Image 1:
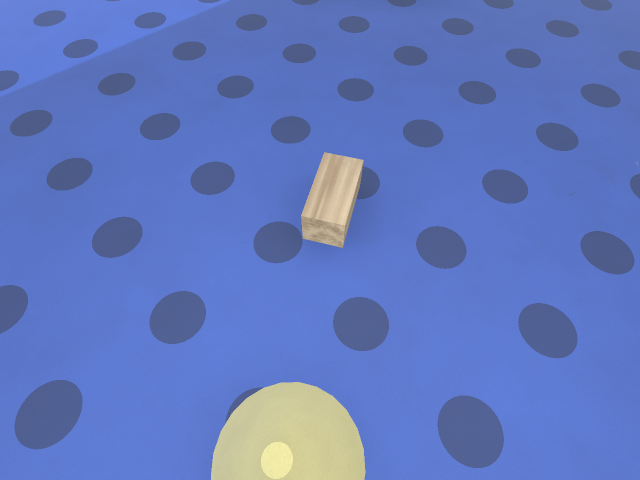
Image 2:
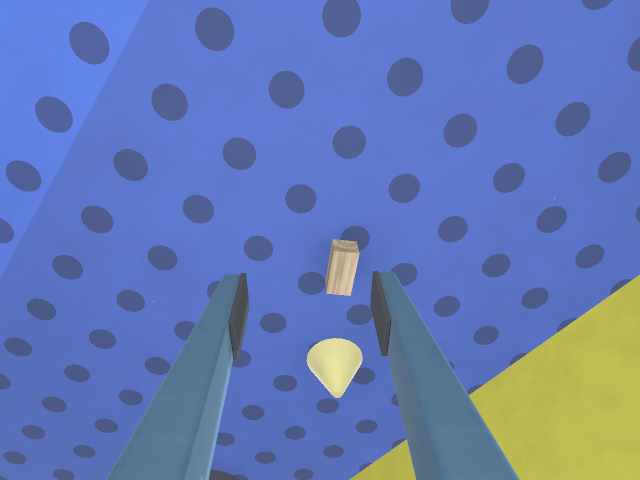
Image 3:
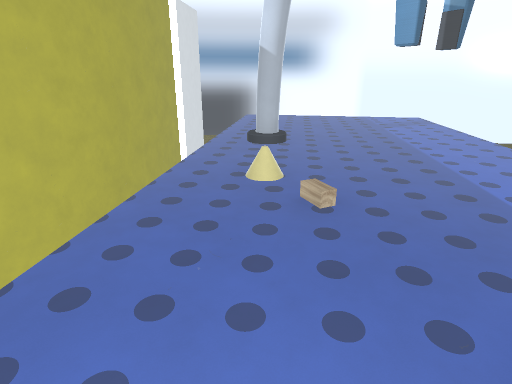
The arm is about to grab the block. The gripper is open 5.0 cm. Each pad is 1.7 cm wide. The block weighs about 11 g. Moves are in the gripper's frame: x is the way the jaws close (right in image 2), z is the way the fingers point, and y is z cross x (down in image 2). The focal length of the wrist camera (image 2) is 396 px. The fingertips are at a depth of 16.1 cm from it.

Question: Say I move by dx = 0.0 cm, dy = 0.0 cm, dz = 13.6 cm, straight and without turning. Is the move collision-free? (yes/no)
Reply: yes
